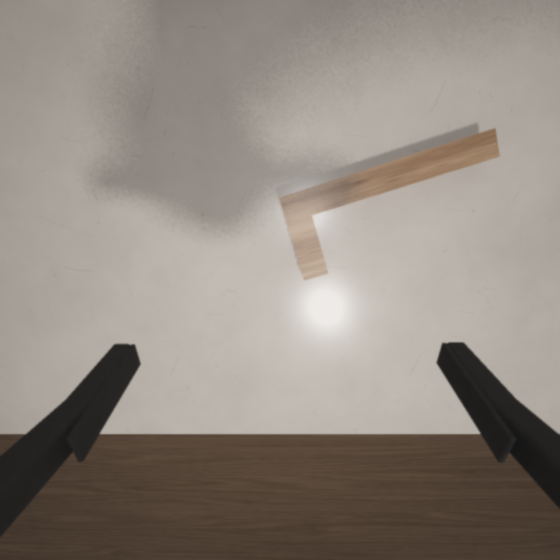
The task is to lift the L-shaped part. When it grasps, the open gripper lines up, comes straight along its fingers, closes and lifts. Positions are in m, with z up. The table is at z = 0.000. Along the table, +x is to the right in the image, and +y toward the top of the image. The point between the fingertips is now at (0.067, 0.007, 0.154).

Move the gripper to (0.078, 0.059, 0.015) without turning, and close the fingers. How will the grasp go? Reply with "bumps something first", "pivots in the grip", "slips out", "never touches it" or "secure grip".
secure grip

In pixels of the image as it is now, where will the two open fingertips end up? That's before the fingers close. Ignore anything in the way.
(232, 208) and (370, 206)

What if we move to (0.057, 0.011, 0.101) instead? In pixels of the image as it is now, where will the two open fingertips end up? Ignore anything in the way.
(167, 301) and (370, 299)

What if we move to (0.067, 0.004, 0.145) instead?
(150, 351) and (425, 349)
